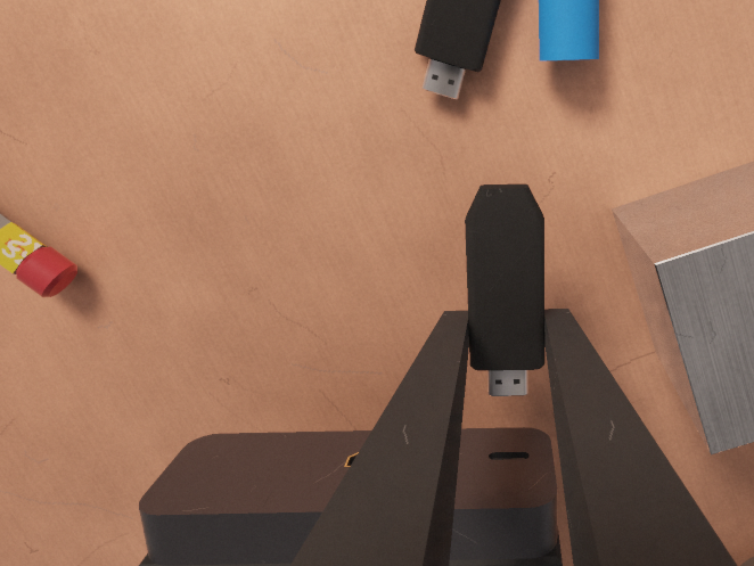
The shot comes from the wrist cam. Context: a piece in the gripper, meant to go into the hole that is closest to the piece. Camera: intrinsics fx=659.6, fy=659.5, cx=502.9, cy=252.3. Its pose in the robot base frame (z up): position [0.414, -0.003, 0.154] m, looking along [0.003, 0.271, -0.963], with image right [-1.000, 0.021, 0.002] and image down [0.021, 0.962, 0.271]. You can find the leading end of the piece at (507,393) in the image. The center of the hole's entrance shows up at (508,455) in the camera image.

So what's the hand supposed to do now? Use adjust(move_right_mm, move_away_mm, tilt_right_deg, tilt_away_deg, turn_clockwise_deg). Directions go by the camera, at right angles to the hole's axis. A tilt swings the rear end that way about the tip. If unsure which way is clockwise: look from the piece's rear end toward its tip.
adjust(-0.1, 0.0, 0, 0, 0)
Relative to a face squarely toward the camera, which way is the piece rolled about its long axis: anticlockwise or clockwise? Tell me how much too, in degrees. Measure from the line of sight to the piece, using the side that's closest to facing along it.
0°
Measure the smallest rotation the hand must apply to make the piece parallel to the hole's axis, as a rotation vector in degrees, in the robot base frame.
[0, 0, 0]
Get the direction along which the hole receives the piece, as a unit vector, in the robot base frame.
[0.00, 1.00, 0.00]
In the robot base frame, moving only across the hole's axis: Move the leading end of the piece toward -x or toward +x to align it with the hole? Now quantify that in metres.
+x, 0.0001 m
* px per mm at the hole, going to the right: 4.7
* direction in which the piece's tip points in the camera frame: [0.02, 0.96, 0.27]
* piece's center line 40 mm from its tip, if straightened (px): (503,203)
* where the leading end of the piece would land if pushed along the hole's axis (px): (509,455)
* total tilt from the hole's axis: 0°
